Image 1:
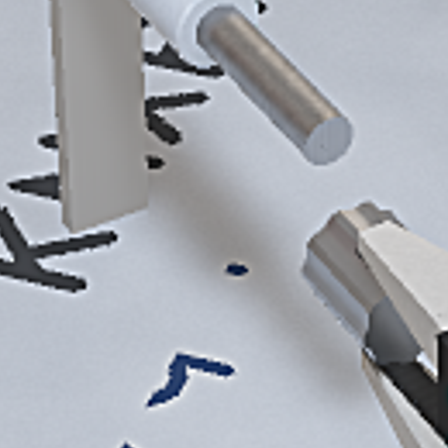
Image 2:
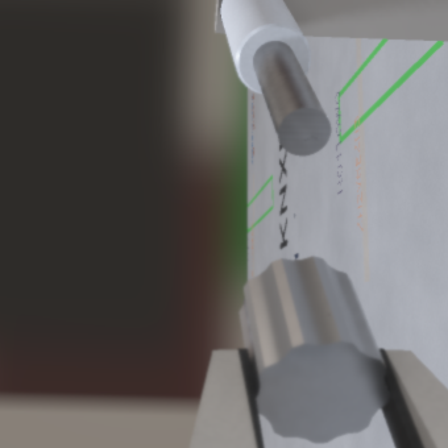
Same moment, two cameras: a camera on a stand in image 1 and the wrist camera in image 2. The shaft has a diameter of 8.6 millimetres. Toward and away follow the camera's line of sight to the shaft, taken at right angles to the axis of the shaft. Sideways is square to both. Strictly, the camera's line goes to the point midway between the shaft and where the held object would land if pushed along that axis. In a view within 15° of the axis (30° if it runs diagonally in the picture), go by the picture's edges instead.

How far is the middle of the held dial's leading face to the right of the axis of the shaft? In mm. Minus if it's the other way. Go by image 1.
-8.8

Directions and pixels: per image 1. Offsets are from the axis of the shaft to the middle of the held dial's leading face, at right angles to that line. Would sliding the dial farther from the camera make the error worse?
No

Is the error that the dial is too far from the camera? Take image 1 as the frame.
No
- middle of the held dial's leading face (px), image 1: (348, 248)
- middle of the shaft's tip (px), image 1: (329, 141)
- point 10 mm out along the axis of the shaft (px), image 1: (363, 176)
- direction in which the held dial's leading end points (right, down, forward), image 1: [-0.52, -0.44, 0.73]
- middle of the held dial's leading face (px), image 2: (296, 302)
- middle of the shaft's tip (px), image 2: (304, 132)
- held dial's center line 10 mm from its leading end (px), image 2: (310, 351)
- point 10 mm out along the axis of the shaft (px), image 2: (316, 159)
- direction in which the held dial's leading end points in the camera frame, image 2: [0.00, -0.45, 0.89]
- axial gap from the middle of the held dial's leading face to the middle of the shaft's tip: 27.8 mm
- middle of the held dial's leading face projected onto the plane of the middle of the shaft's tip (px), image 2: (269, 202)
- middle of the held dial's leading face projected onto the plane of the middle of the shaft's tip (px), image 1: (253, 146)
